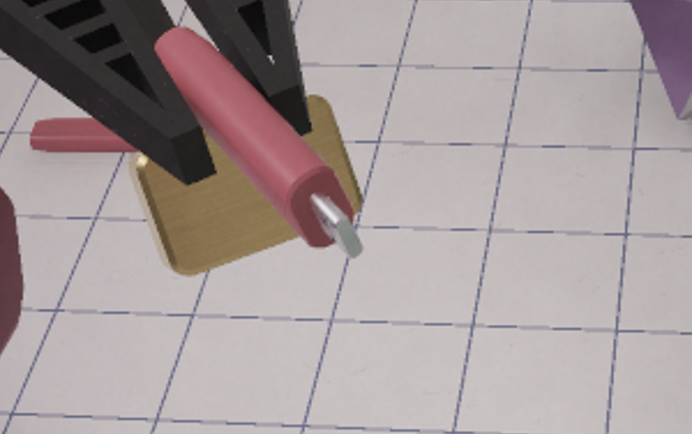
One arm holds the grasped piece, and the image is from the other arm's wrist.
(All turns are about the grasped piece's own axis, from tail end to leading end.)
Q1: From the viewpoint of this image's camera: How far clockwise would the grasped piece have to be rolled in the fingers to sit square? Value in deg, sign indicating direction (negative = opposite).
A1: +8
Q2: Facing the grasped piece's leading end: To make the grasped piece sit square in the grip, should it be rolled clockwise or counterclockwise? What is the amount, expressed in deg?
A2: Clockwise, 8°
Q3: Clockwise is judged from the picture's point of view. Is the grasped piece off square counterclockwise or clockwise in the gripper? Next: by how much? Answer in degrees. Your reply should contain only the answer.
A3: Counterclockwise, 8°
